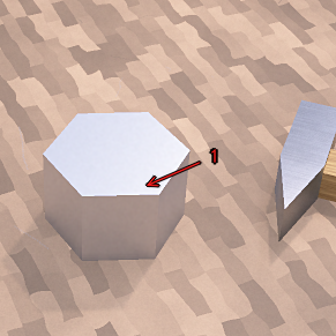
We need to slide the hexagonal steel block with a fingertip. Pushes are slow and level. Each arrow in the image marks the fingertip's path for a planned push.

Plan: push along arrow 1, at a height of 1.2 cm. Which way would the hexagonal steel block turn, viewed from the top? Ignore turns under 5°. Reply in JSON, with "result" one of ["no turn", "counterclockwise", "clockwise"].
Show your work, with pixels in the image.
The push goes from (199, 162) to (147, 185).
In the image, it goes mostly left.
The center of mass is at (115, 185). Projected to the push's height, it's at (115, 199).
The push's line passes through the center of mass.
Pushing left, through the center of mass, slides it with almost no turn.
Answer: {"result": "no turn"}
